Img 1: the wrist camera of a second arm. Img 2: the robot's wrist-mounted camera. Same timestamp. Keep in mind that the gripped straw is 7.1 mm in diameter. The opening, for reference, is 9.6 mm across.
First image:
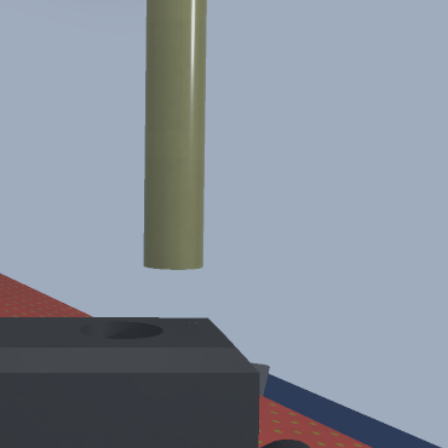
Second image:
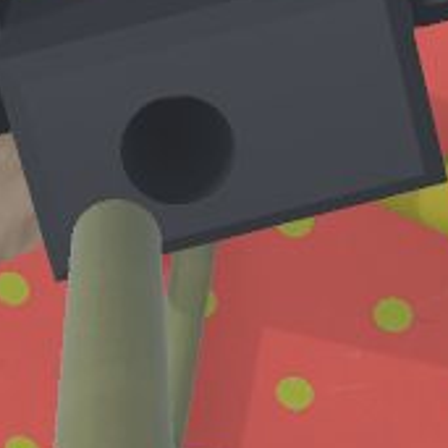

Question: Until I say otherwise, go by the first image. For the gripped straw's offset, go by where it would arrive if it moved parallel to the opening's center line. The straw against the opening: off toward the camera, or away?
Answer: away
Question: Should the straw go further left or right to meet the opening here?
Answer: left
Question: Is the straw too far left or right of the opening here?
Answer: right
